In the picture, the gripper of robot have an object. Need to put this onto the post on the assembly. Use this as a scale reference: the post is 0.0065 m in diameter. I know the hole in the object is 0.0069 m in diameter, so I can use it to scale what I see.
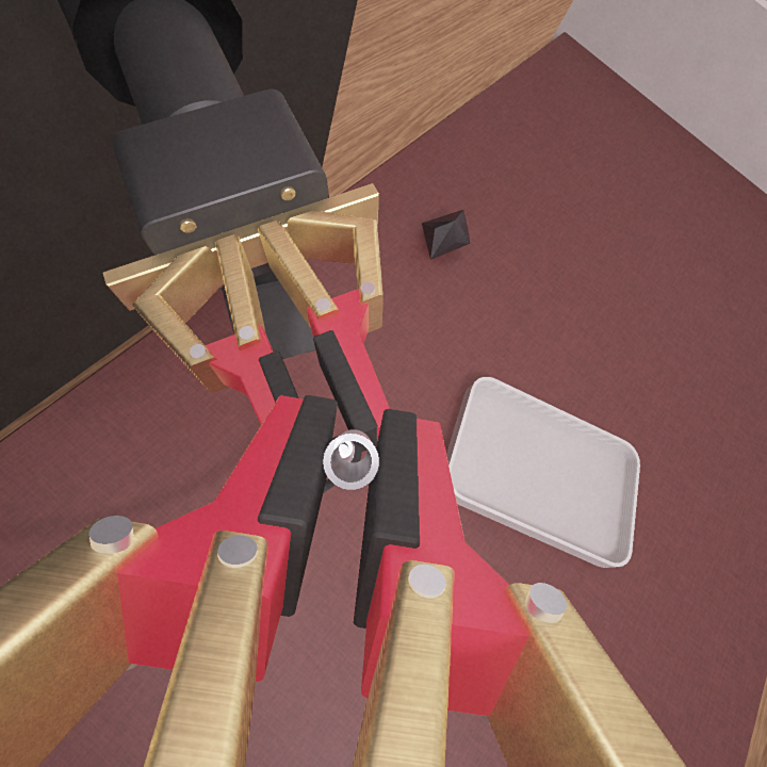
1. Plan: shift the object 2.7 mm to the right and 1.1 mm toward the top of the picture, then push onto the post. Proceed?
Not yet. That move goes the wrong way. Tilt the object's tail end 10.6 deg toward the top of the picture, pivoting on its leading end. Shift the object 2.7 mm to the left and 1.1 mm toward the top of the picture. Then push it straight on.
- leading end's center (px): [353, 448]
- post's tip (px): [342, 447]
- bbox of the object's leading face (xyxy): [334, 429, 372, 467]
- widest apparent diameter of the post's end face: 20 px
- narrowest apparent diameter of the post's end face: 19 px
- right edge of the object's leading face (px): [372, 448]
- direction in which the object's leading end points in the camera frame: [-0.05, 0.08, 1.00]

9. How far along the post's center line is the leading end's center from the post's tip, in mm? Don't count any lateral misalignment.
Hard to tell when looking along the axis: roughly 5 to 19 mm. A look from the side would help.
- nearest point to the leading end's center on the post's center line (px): [342, 443]
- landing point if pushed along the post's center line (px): [352, 452]
